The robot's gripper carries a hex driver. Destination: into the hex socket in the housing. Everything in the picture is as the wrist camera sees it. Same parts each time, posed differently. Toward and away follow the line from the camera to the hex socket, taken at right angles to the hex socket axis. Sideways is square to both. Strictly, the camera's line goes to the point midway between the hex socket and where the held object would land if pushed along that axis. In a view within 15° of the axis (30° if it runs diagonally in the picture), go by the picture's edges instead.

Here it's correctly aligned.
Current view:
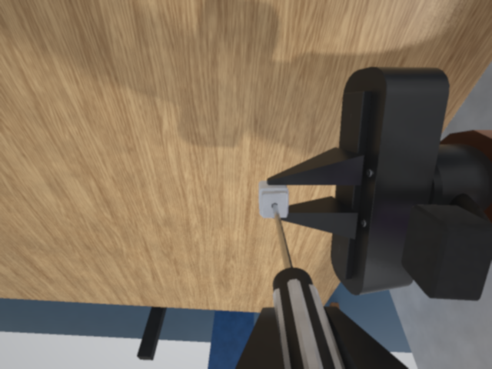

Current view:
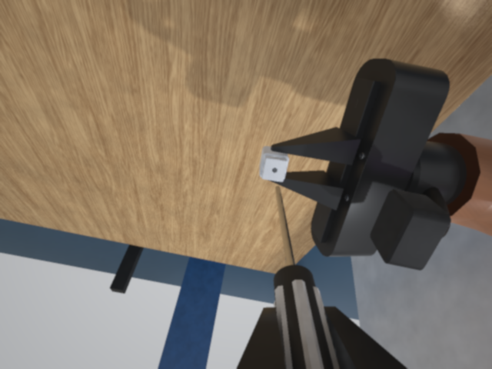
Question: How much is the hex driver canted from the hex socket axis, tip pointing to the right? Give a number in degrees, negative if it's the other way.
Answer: 0

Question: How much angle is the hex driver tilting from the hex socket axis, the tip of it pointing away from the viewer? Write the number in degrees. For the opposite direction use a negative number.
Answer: 0

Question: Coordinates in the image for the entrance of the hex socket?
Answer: [274, 170]

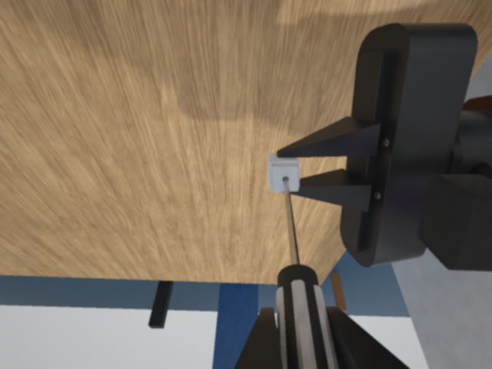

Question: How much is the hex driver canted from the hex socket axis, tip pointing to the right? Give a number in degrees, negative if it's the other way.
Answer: 5

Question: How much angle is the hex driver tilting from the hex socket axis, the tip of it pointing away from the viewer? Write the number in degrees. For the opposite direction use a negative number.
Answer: -4

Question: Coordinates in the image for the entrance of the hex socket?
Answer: [285, 179]

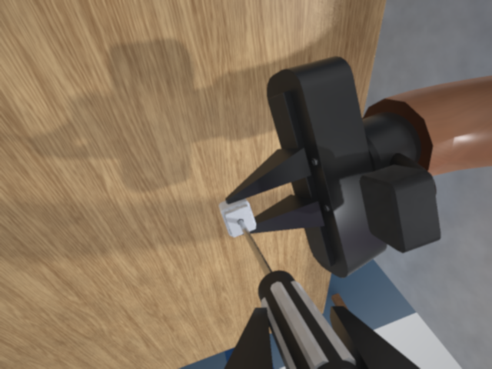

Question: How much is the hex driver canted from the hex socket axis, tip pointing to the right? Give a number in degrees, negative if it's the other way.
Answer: 0

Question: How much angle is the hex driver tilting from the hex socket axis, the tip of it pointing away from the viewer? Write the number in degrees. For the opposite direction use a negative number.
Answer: 0

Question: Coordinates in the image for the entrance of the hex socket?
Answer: [240, 221]

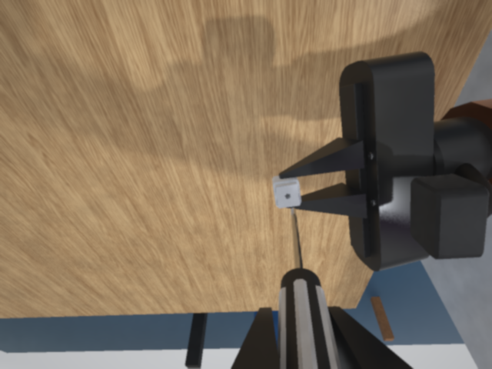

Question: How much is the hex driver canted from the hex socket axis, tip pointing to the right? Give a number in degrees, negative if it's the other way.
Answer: 4

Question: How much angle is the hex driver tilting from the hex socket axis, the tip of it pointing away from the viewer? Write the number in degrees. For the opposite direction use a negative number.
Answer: 2

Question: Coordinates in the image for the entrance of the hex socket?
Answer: [287, 196]

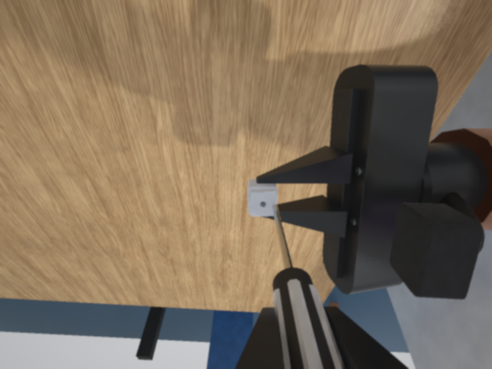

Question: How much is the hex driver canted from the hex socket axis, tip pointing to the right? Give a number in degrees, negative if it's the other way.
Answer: 0

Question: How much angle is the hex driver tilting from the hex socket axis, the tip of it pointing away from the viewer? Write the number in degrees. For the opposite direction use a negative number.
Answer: 0

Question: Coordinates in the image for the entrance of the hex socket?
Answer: [263, 204]

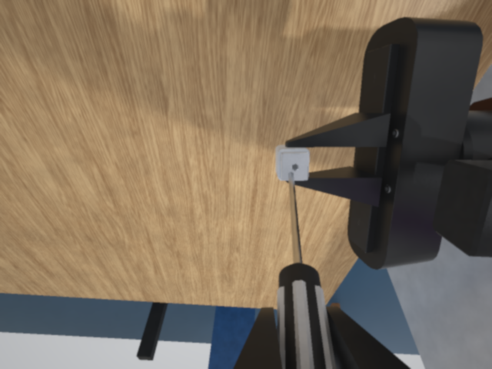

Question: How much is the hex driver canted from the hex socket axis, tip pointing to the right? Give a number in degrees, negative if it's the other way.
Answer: 5

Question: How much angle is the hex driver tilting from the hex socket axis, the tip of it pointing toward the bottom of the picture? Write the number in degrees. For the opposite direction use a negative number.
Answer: -15

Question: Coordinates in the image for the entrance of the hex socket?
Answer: [295, 167]

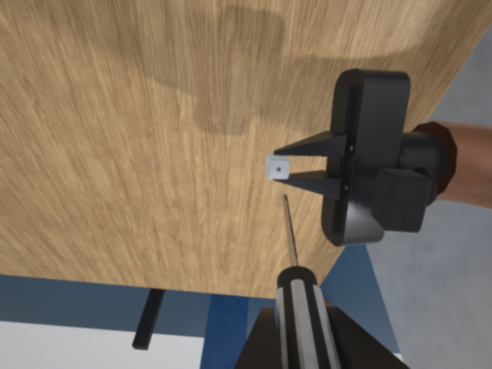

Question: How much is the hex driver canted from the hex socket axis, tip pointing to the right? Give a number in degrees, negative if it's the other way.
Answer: 3

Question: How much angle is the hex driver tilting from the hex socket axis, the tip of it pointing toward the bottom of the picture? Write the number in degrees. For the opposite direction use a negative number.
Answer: -5

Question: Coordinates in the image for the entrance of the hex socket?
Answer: [279, 169]
